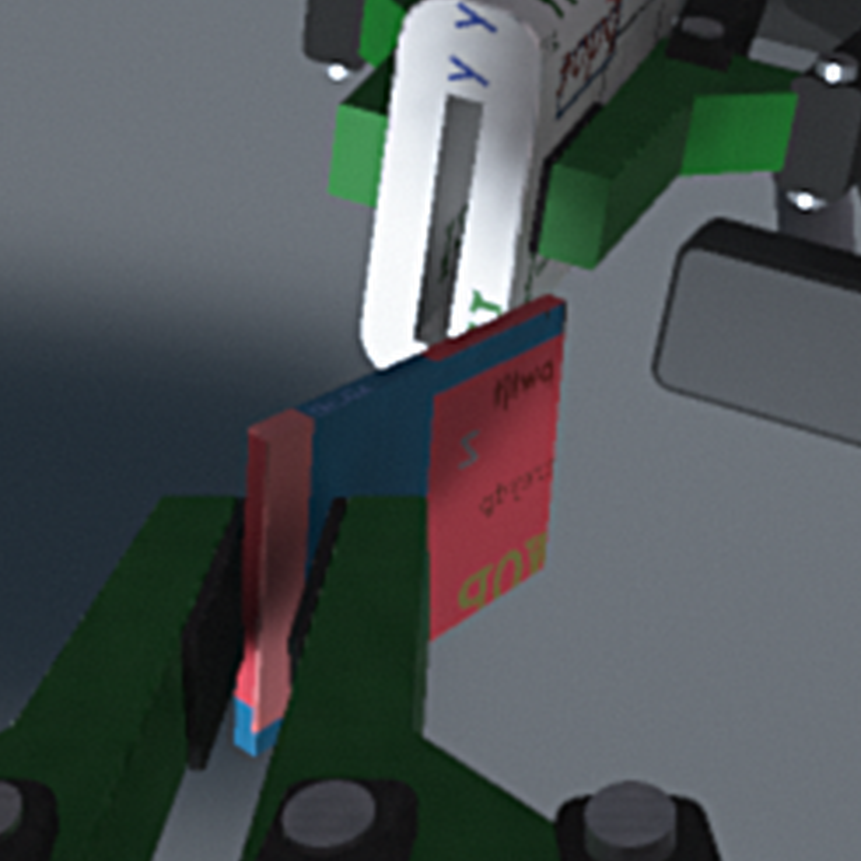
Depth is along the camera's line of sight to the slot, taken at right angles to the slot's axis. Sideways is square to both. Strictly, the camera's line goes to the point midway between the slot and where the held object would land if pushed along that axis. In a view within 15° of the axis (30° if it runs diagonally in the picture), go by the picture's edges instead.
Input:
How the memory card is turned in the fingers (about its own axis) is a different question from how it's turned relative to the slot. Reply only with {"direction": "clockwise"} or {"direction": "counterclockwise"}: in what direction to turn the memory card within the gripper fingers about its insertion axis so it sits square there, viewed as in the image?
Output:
{"direction": "counterclockwise"}
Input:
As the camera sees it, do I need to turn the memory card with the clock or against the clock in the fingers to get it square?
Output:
against
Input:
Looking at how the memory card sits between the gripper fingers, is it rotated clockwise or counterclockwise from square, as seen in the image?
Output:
Clockwise
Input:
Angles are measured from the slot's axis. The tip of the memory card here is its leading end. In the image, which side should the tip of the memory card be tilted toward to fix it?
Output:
Left
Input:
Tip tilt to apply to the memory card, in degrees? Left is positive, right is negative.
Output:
+20°
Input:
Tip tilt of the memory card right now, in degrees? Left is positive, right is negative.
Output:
-20°
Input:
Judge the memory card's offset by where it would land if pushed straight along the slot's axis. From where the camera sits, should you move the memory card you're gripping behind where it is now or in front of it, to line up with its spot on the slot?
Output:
In front
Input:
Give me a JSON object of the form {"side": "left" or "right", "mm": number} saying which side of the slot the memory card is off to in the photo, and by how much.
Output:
{"side": "right", "mm": 18}
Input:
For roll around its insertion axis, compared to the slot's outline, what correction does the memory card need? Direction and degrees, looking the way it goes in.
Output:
Clockwise 7°
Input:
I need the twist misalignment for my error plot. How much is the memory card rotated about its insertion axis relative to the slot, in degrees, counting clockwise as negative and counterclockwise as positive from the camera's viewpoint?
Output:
7°
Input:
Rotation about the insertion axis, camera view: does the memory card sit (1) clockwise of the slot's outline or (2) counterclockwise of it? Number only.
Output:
2
